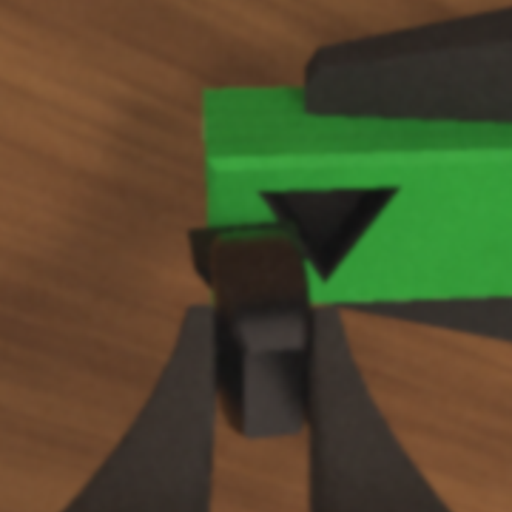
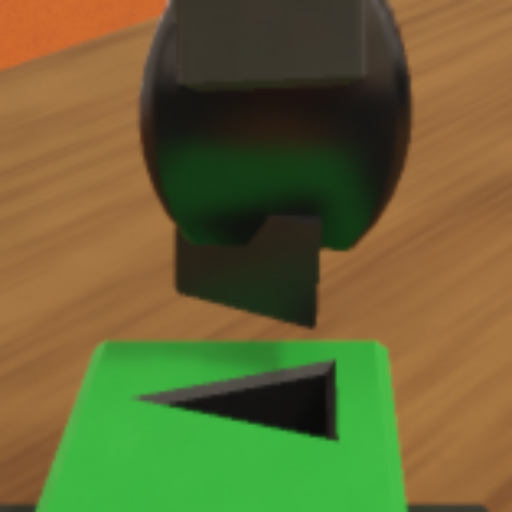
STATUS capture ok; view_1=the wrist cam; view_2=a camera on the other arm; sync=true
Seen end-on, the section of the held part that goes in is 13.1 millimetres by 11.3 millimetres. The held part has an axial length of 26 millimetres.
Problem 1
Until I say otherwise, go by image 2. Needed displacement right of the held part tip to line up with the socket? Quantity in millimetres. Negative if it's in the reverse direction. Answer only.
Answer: 0
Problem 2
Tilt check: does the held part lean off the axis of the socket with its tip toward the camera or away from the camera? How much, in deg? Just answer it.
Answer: Away, 5°
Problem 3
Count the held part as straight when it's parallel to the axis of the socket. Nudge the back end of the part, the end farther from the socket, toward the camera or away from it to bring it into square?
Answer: Away from it
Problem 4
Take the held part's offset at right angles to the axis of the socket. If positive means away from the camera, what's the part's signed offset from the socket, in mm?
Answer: +11 mm
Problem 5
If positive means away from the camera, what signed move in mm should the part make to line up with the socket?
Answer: -11 mm
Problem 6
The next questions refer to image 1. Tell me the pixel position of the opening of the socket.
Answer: (327,222)
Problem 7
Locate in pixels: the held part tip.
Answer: (240,248)
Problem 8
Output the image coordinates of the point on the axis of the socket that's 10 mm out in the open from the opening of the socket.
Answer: (336,274)
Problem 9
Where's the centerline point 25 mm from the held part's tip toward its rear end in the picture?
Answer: (272,386)
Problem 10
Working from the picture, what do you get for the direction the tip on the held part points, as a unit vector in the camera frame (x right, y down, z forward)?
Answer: [-0.16, -0.65, 0.75]
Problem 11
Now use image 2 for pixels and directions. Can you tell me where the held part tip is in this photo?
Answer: (268,297)
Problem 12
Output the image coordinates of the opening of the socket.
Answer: (266,397)
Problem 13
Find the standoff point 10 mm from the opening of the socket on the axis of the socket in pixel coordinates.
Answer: (265,267)
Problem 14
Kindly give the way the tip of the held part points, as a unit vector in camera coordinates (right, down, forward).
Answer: [-0.05, 0.94, 0.35]
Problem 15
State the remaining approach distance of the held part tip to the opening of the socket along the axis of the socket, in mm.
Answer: 4 mm
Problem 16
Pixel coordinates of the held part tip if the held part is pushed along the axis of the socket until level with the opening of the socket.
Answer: (269,350)
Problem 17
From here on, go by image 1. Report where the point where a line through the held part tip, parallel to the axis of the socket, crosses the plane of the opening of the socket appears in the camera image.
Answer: (239,225)
